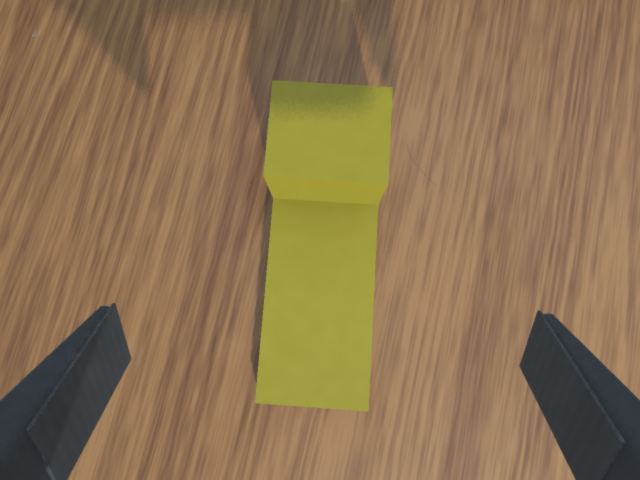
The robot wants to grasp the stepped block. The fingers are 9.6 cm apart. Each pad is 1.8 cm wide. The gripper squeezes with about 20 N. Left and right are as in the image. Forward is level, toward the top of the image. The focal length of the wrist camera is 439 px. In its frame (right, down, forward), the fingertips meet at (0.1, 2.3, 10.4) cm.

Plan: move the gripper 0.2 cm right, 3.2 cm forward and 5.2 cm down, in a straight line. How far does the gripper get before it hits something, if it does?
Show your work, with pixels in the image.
Path of the gripper's tip: (324, 335) to (328, 238)
Height above the table: 7.3 cm to 2.1 cm
Nothing is in the way.
Answer: All the way
